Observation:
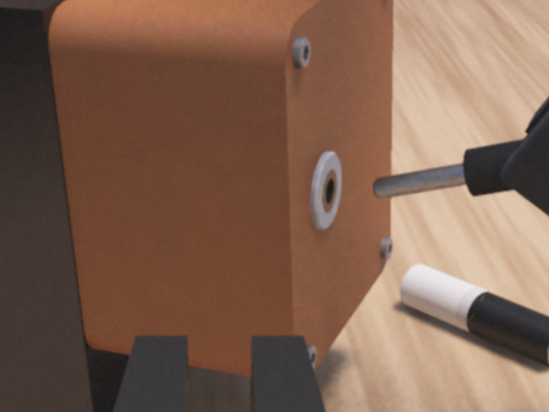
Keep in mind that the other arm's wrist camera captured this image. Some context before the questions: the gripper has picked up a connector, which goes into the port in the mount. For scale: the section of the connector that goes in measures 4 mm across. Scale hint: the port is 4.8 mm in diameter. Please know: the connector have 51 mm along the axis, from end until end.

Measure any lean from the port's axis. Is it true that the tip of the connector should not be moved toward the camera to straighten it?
No
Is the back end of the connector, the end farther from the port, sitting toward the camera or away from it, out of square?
Toward the camera
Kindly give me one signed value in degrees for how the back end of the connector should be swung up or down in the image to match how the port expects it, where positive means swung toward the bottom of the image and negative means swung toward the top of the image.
+15.1°
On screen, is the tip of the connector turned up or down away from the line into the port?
down
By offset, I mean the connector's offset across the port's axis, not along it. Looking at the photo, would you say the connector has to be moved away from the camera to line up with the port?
No
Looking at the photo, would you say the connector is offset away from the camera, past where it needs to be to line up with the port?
Yes
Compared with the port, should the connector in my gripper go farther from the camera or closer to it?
It should go closer to the camera.
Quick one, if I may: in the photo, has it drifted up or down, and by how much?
Up, 1.3 mm
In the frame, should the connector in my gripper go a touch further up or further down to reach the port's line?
down
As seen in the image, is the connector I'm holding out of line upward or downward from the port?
upward
